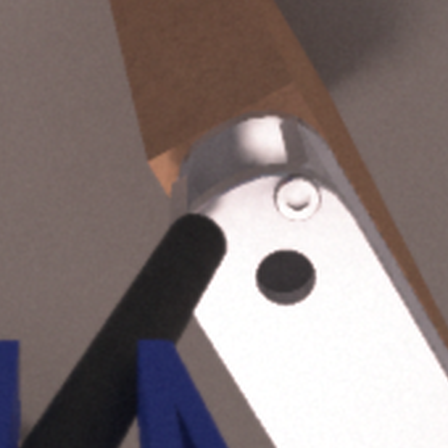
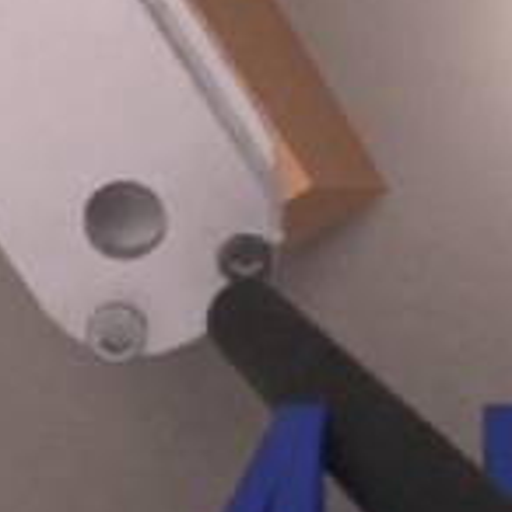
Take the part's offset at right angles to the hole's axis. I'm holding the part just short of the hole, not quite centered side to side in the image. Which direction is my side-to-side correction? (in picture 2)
Leftward.
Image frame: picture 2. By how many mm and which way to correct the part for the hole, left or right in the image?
13.6 mm left
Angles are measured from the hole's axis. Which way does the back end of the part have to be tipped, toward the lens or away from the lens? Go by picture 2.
Away from the lens
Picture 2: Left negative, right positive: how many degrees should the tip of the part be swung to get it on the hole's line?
14°
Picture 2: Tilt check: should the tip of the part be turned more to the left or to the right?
right
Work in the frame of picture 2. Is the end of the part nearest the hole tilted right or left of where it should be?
left
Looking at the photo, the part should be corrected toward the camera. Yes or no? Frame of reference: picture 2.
Yes
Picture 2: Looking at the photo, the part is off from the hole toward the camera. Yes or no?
No
